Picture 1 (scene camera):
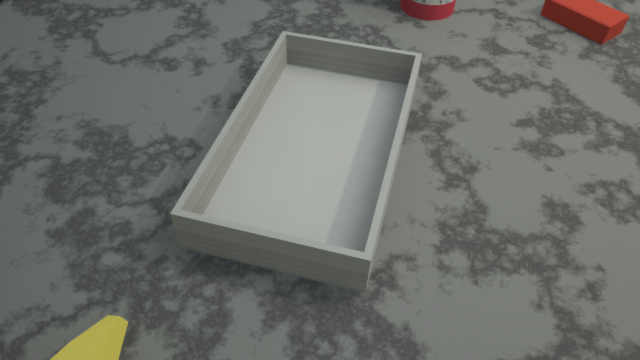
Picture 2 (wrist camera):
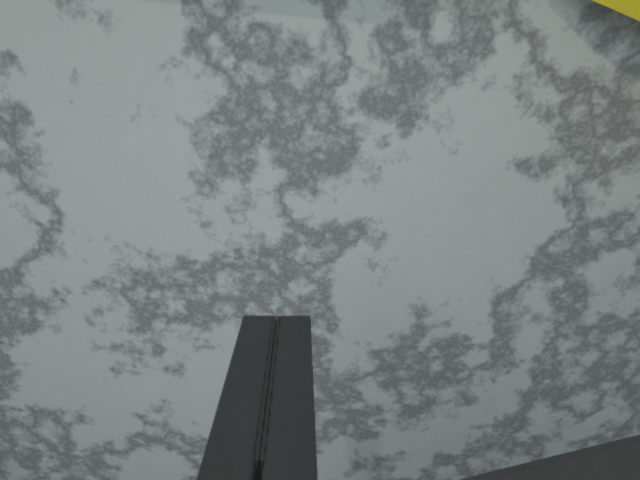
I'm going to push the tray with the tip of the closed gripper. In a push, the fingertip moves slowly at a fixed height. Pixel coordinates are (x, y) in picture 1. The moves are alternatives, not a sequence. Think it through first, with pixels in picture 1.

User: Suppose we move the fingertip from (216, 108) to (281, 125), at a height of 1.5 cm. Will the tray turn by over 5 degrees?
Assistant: Center of mass: (316, 144)
Looking along the push, its line passes 0.2 cm left of the center of mass.
That leaves almost no lever to turn it.
Answer: No

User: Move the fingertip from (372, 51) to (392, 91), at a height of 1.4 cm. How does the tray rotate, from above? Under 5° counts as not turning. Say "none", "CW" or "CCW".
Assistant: Center of mass: (316, 144)
Looking along the push, its line passes 6.2 cm left of the center of mass.
Pushing on the left turns it clockwise.
Answer: CW
